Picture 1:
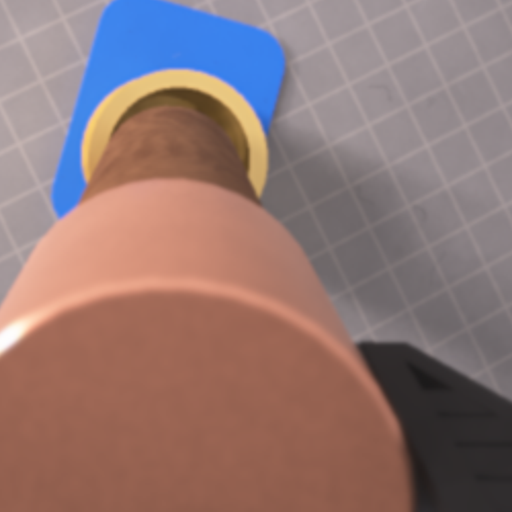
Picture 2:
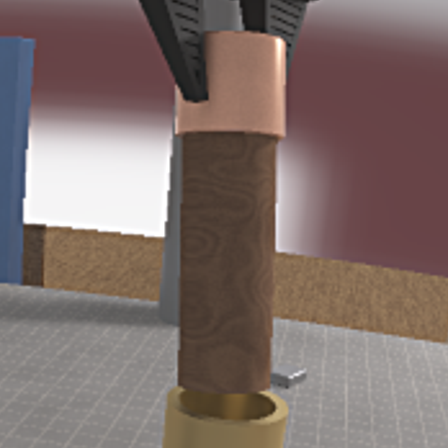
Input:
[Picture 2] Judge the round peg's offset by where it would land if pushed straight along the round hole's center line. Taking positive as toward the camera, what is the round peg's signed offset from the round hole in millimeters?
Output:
-4 mm

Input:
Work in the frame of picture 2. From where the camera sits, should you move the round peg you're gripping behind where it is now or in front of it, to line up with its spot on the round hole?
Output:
In front

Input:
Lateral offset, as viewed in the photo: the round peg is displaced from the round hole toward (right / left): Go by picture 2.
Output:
Left

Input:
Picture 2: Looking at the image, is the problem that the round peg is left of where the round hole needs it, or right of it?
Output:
It's left of it.

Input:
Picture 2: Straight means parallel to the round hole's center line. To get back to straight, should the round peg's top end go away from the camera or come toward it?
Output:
Toward

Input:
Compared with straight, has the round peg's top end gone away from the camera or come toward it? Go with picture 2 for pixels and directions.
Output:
Away

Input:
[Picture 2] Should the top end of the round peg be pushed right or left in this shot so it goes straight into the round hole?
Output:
Right.

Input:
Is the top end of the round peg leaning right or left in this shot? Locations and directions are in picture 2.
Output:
Left.
